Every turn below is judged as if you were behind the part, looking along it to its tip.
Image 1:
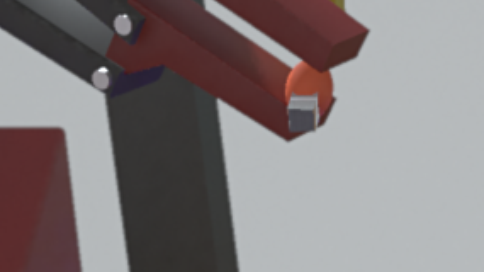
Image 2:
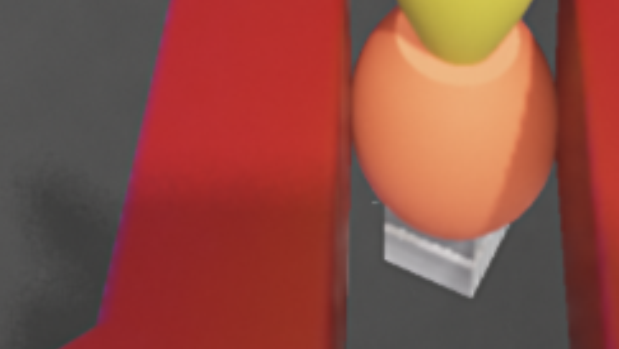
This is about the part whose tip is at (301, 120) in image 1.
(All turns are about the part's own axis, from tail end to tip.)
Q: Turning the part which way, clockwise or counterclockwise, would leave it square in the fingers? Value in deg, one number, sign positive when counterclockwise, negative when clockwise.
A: 25.9
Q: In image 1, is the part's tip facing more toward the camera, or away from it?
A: Toward
